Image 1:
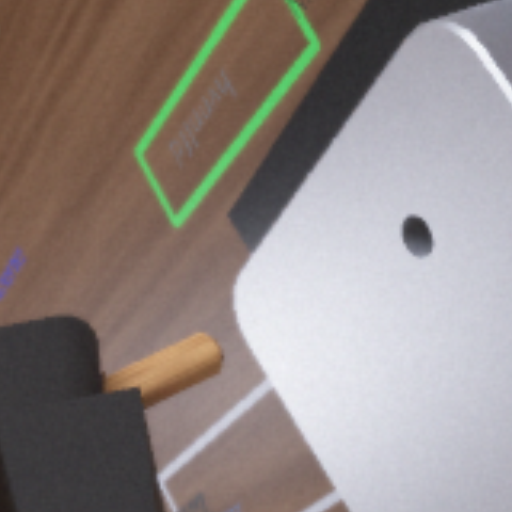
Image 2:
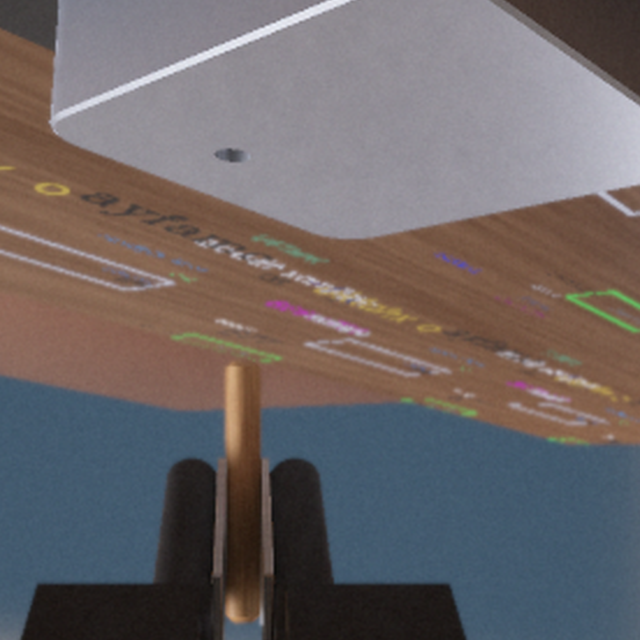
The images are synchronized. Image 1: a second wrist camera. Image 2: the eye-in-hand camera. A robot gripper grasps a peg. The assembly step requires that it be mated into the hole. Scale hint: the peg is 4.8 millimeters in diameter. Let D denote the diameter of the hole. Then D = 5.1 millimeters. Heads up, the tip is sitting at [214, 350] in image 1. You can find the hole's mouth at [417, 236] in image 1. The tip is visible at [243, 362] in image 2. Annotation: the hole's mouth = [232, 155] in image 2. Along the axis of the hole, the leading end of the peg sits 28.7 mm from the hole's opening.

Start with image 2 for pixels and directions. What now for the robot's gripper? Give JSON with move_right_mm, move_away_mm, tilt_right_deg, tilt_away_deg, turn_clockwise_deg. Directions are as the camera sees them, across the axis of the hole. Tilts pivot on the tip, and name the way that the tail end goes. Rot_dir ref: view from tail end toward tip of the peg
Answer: {"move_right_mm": -3.5, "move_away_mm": 0.3, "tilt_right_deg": -4, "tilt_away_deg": -1, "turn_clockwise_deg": 0}
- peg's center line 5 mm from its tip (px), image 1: [175, 369]
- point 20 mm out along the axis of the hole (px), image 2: [222, 298]
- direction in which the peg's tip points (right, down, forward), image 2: [0.00, -1.00, 0.00]
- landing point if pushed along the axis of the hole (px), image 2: [257, 156]
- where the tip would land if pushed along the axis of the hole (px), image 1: [419, 266]
